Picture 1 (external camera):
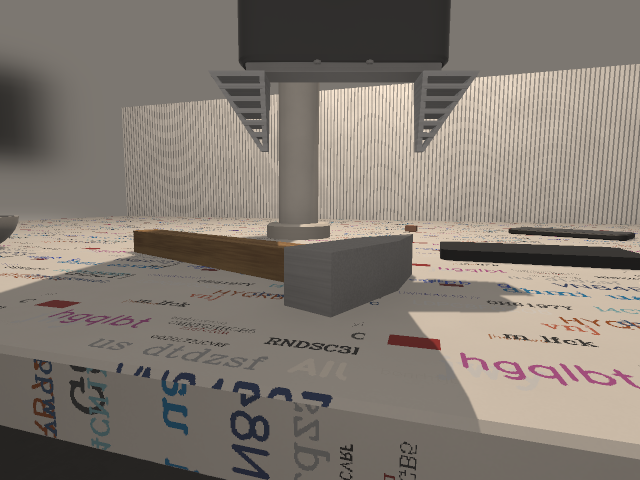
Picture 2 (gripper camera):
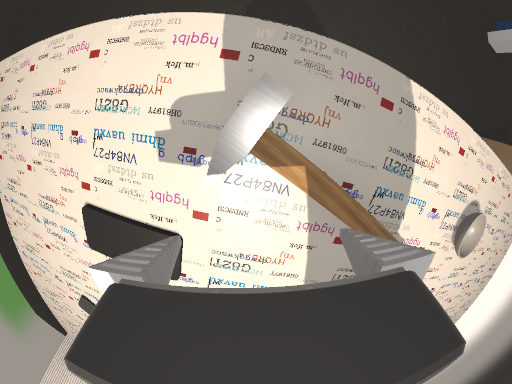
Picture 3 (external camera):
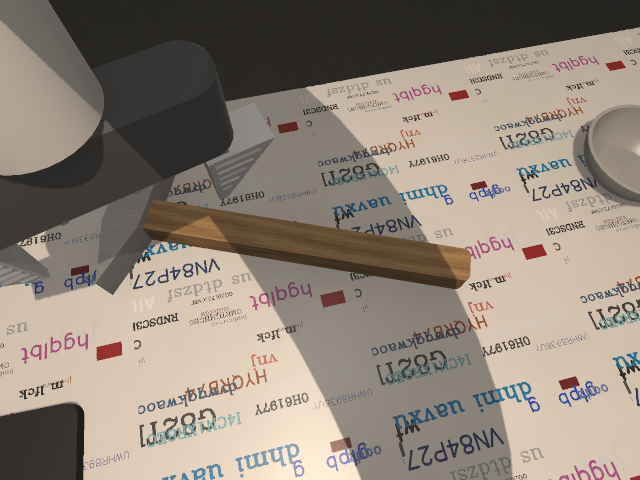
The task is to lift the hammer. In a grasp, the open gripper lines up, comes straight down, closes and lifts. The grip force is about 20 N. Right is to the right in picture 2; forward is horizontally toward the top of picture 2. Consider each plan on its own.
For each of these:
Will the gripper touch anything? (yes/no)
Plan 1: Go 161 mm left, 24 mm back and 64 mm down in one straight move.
no
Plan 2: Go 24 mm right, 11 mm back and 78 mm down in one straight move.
yes
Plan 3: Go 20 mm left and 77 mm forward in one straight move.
no
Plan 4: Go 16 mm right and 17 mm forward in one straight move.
no
